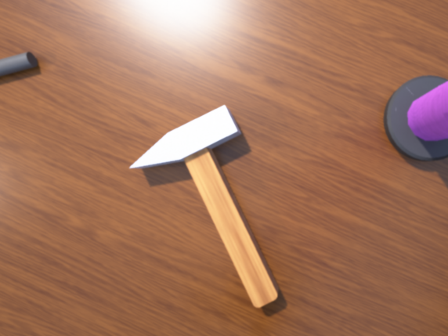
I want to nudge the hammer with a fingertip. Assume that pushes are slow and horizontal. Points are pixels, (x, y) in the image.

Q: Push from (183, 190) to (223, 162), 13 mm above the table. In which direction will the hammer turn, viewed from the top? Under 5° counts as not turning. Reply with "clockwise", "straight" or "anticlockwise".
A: anticlockwise
